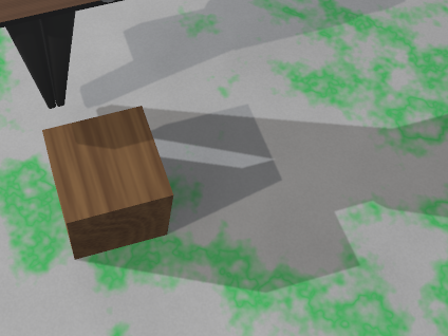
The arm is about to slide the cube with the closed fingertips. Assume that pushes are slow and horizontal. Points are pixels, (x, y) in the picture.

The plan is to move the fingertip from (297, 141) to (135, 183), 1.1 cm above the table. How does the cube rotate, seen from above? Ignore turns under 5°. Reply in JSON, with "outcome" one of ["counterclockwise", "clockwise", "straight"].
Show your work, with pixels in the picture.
In the picture, it goes mostly left.
The center of mass is at (107, 184). Projected to the push's height, it's at (107, 190).
The push's line passes through the center of mass.
Pushing left, through the center of mass, slides it with almost no turn.
Answer: {"outcome": "straight"}
